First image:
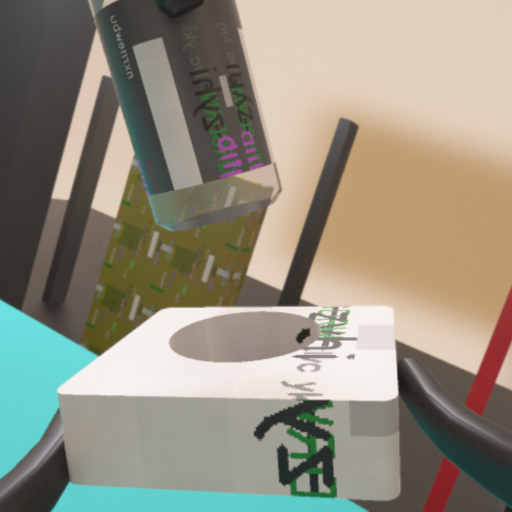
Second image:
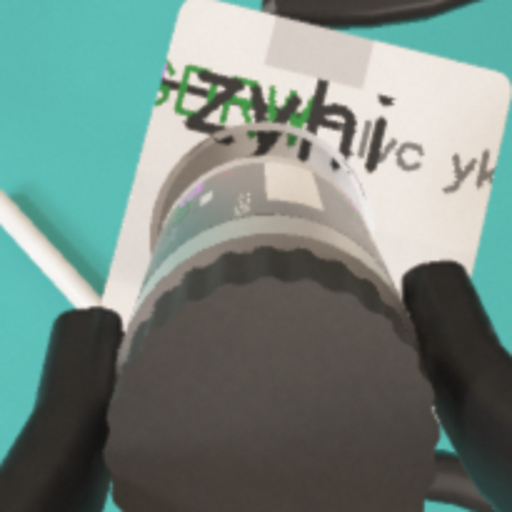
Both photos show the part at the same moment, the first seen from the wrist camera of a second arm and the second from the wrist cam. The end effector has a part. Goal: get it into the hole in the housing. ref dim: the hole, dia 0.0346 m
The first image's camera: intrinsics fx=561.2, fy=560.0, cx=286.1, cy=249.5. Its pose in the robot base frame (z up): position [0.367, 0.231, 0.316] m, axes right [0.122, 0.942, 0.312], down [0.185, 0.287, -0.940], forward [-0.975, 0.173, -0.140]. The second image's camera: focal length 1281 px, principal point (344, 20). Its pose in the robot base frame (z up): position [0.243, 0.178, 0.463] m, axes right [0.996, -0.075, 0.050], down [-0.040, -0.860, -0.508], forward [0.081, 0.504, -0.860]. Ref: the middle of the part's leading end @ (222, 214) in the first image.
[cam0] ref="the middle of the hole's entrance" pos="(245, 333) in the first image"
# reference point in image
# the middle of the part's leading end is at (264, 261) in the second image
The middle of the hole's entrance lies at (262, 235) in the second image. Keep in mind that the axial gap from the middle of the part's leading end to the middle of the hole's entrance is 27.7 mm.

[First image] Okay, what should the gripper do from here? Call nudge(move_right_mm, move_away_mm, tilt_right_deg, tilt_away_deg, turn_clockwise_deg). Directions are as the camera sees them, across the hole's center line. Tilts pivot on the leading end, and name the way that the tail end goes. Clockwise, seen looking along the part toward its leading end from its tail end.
nudge(3.1, 0.2, 11, 0, 0)
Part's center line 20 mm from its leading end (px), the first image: (197, 123)
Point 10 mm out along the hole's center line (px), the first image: (242, 291)
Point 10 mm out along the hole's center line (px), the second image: (262, 235)
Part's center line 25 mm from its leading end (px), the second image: (266, 310)
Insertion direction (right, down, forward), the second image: [-0.06, 0.16, 0.99]
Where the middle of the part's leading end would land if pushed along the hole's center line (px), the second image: (264, 255)
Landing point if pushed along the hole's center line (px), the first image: (231, 335)
